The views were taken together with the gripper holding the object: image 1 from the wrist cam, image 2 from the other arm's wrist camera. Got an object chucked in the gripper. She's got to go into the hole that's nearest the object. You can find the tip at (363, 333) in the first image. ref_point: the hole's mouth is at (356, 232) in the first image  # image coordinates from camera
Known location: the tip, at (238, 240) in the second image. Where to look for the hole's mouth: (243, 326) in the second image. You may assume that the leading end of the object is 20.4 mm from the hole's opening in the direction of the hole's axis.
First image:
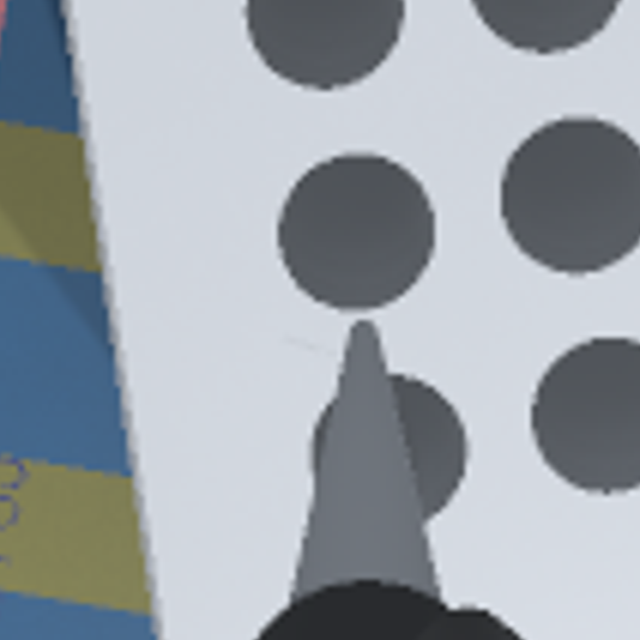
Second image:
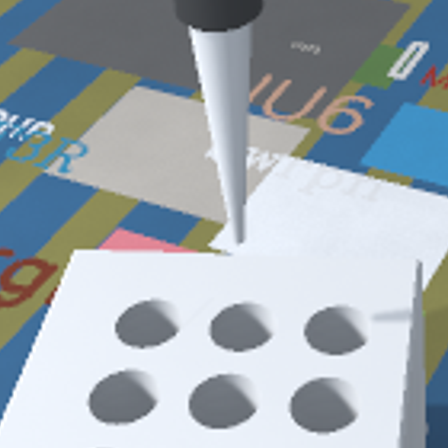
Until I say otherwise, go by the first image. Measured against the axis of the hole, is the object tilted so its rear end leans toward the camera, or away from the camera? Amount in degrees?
toward, 1°
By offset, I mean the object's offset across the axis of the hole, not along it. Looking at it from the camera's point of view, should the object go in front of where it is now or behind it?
behind
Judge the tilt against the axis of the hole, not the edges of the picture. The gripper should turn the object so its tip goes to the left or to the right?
So the tip goes to the left.
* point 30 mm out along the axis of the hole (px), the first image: (383, 407)
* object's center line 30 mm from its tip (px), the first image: (365, 549)
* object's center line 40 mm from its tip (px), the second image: (222, 46)
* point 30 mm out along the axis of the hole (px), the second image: (227, 201)
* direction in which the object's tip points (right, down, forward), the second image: [0.00, 0.88, 0.47]
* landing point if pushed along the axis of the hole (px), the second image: (248, 324)
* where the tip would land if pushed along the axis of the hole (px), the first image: (347, 221)
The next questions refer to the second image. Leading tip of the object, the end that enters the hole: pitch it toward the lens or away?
Away
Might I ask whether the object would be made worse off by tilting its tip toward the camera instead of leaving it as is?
Yes
